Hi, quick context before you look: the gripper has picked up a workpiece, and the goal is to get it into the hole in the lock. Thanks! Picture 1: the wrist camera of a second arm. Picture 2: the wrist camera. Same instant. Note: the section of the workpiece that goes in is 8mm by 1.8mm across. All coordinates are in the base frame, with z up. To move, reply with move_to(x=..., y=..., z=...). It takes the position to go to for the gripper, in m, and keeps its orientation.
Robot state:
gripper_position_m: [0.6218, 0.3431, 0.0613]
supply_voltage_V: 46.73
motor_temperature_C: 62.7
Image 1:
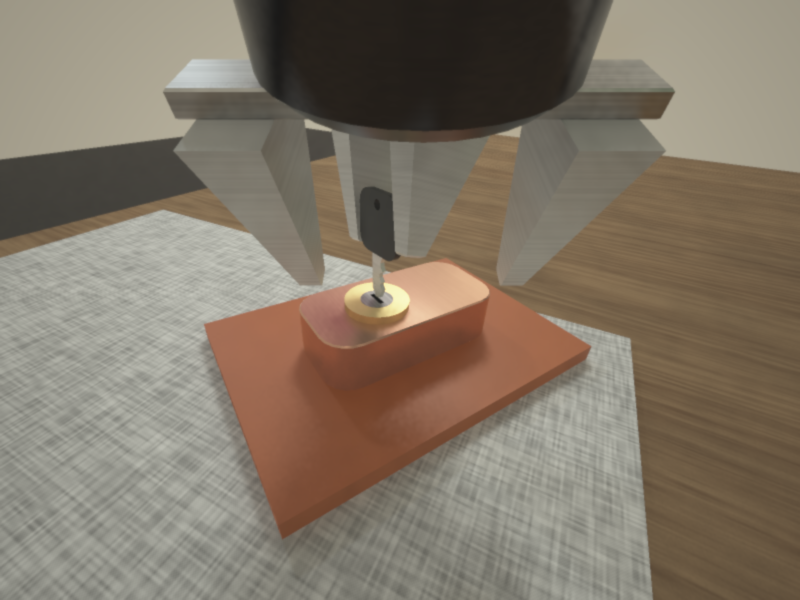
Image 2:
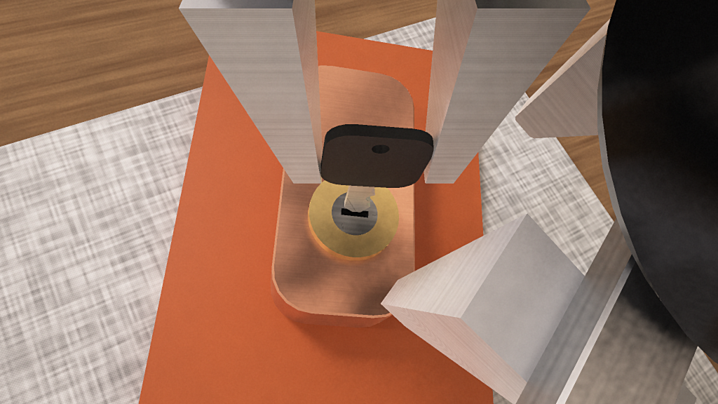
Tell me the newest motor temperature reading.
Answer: 62.7 C
